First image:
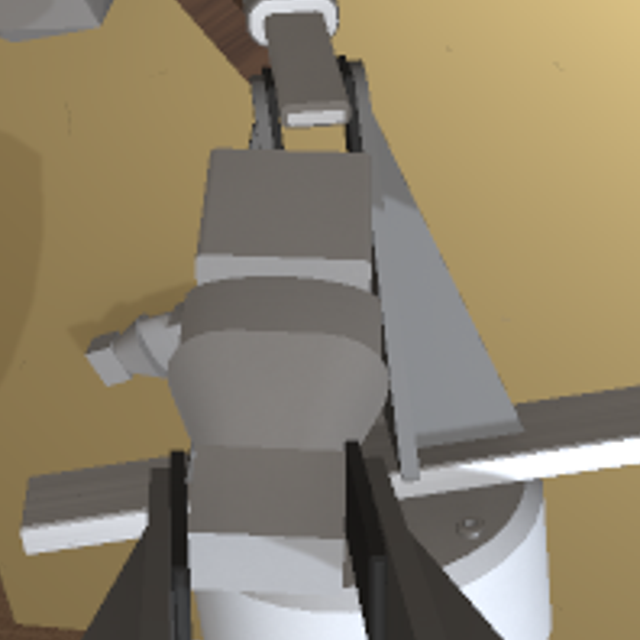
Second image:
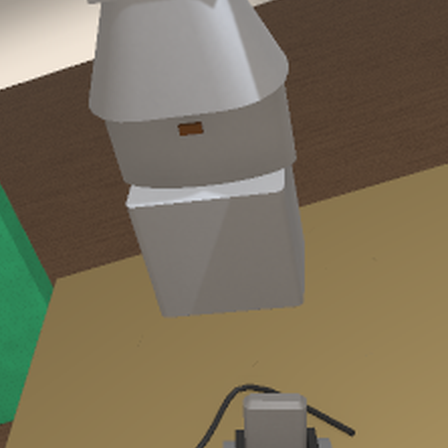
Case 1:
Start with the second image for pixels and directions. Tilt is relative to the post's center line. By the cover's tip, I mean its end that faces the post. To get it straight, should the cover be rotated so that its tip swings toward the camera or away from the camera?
Toward the camera
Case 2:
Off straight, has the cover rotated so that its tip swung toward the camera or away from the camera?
Away from the camera
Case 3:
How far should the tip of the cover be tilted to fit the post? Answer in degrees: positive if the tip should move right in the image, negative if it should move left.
-9°
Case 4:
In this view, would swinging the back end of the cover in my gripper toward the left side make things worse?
Yes
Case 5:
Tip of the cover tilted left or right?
Right
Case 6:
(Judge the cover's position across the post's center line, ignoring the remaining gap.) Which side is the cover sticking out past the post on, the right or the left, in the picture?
left
